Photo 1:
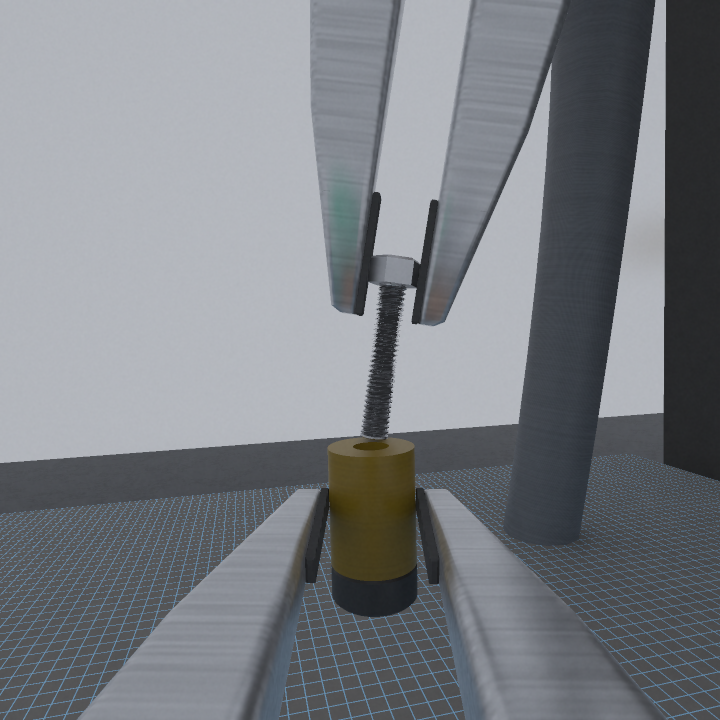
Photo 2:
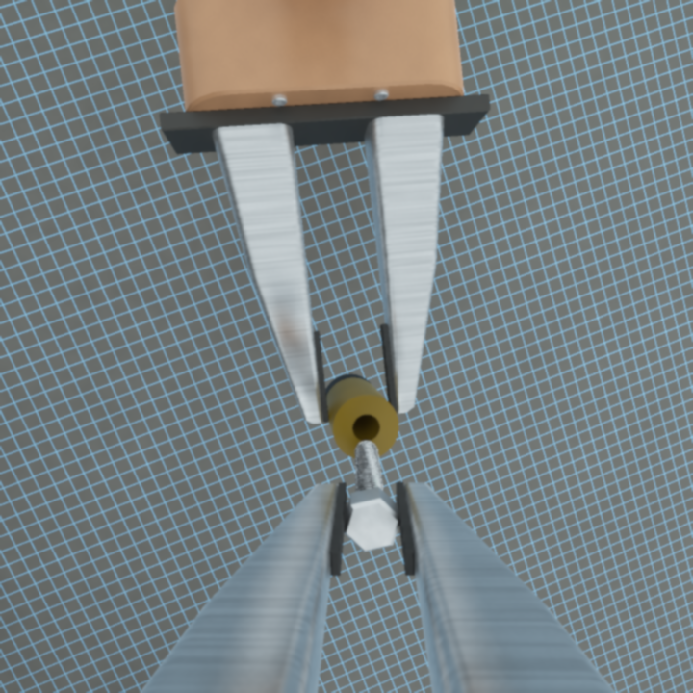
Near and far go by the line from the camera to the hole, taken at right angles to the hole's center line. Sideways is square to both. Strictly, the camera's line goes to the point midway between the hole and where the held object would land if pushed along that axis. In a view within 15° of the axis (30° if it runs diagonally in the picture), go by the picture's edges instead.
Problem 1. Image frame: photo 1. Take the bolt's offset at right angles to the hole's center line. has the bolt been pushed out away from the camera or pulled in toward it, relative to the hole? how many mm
pushed out away from the camera, 8 mm
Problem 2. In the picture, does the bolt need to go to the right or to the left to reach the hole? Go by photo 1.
It needs to go to the left.
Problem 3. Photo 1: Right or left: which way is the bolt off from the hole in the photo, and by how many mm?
Right, 1 mm
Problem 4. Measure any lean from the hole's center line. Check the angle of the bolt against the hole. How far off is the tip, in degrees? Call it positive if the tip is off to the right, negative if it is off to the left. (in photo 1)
-9°
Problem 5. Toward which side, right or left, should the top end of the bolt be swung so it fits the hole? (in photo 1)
left
